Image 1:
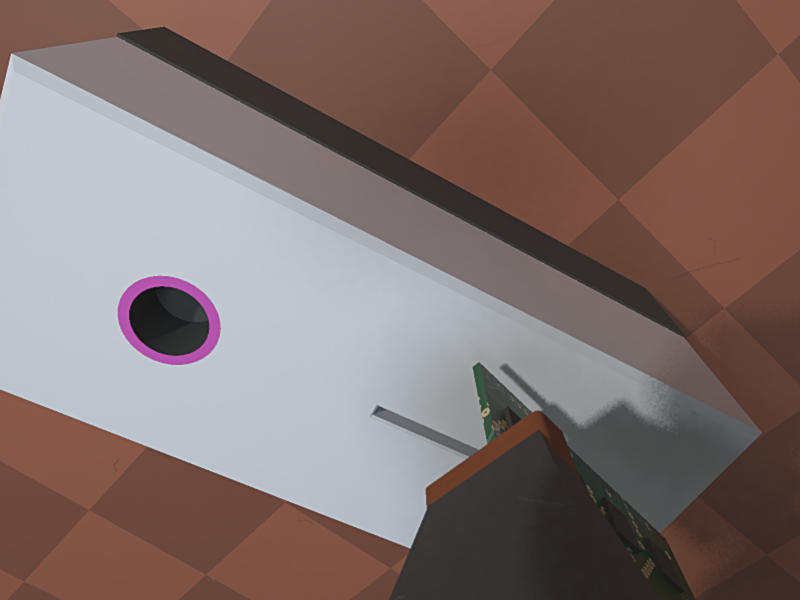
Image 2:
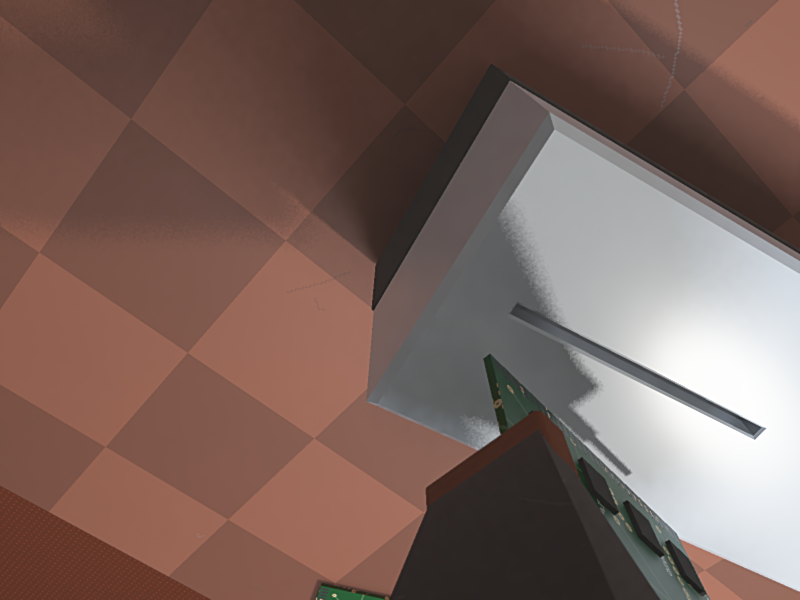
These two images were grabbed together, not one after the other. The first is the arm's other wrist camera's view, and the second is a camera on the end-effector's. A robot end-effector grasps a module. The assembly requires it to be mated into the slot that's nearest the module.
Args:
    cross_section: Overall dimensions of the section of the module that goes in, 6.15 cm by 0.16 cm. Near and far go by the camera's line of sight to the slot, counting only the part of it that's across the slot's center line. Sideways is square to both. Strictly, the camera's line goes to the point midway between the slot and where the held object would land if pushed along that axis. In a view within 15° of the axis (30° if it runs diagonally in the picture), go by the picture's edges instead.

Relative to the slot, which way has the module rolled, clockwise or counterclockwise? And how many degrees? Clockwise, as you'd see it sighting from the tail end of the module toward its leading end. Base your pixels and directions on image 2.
18° clockwise
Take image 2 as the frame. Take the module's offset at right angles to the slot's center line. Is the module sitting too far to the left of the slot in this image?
Yes
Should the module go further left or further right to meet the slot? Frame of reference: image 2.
right
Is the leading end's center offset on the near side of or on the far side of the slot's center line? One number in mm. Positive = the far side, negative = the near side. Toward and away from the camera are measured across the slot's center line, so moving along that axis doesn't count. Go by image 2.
3.5
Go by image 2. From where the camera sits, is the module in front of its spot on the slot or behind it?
behind
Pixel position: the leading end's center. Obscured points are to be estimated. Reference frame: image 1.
(576, 459)
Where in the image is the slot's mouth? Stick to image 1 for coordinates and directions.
(501, 466)
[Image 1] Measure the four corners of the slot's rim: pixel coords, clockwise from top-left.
(378, 407), (618, 512), (611, 519), (372, 416)
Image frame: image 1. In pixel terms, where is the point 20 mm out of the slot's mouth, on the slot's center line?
(516, 538)
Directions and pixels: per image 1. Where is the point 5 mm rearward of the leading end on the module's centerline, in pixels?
(583, 477)
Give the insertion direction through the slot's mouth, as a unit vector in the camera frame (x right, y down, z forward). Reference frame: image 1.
[0.00, -0.45, 0.89]
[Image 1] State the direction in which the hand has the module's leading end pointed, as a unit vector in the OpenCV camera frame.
[0.00, -0.45, 0.89]
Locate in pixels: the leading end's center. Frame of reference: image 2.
(587, 452)
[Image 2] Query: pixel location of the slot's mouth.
(642, 374)
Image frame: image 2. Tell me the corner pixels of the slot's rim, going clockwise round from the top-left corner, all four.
(517, 304), (763, 428), (754, 437), (510, 315)
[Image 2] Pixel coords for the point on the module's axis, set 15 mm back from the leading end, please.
(610, 510)
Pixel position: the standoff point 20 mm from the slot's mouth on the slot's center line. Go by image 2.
(683, 439)
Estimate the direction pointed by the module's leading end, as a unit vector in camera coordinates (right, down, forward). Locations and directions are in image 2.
[0.00, -0.45, 0.89]
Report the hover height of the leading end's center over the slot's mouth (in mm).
10.4
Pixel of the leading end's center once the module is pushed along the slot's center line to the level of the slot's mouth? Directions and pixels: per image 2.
(573, 419)
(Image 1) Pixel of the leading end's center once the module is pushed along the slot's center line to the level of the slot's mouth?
(564, 425)
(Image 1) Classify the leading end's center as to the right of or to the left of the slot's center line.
right
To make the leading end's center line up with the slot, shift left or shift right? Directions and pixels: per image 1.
left
